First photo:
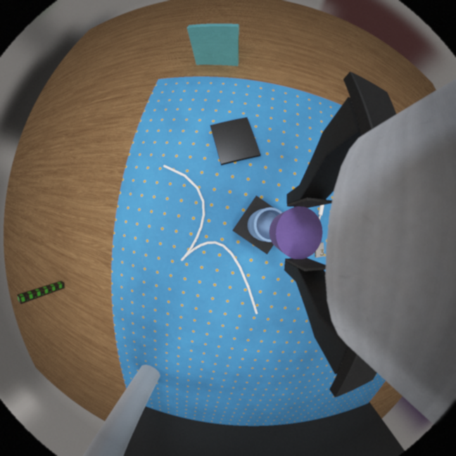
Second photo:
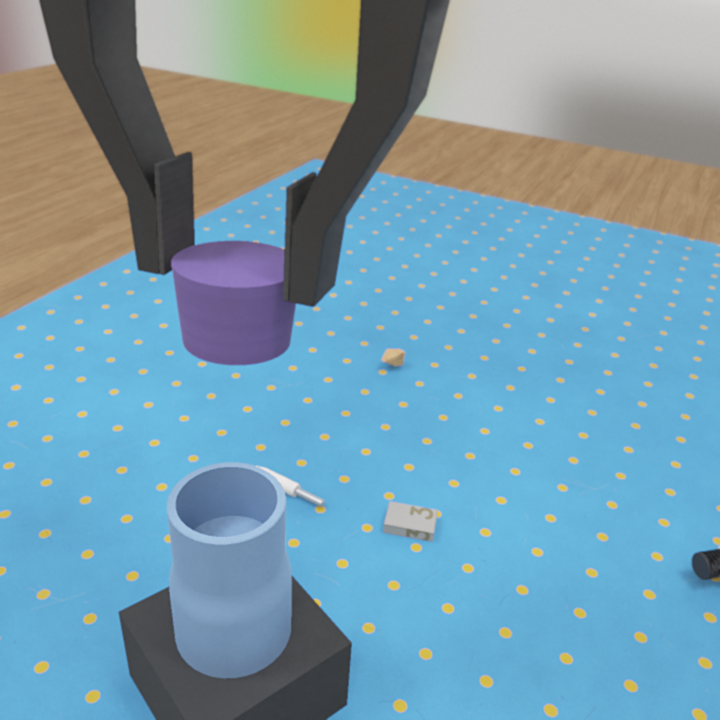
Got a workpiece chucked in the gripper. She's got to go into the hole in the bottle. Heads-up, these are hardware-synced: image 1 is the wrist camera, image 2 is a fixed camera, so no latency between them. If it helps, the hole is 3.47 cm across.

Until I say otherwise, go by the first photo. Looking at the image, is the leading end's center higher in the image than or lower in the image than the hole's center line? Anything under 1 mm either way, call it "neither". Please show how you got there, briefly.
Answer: Leading end at [287, 231], hole at [271, 224]
Gap along the axis ≈ 65.4 mm
Pushed straight in, it lands at [271, 229]
Its miss has a component of 5.2 px down in the image
Scale that way ≈ 0.86 px/mm
Offset = 5.2 / 0.86 = 6.0 mm
Final answer: Lower

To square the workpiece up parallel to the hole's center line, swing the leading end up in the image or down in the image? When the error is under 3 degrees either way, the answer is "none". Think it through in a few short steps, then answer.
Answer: Leading end at [287, 231]
20 mm back along its center line: [298, 232]
If it were straight, that would be at [296, 232]
The difference has a component of 0.0 px down in the image
At about 1.44 px/mm, that's 0.0 / 1.44 = 0.0 mm
Its rear end leans asin(0.0 / 20) = 0° that way
Final answer: none

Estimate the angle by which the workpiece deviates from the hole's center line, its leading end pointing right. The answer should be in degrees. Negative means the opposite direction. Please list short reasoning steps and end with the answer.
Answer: Leading end at [287, 231]
20 mm back along its center line: [298, 232]
If it were straight, that would be at [296, 232]
The difference has a component of 1.9 px right
At about 1.32 px/mm, that's 1.9 / 1.32 = 1.4 mm
Its rear end leans asin(1.4 / 20) = 4° that way, so its leading end points left
Final answer: -4

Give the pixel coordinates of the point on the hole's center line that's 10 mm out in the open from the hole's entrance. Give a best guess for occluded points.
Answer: [272, 224]

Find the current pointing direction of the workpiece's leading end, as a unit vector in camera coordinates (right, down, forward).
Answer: [-0.04, -0.01, 1.00]

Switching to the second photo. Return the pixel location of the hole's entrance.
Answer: [227, 499]

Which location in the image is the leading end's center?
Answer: [237, 339]

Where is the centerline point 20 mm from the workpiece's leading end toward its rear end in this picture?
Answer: [237, 276]

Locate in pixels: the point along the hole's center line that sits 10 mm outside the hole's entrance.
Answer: [225, 477]

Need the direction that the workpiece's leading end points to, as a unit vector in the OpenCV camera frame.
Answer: [-0.08, 0.88, 0.47]

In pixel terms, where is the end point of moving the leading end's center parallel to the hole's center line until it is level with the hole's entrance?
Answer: [243, 503]
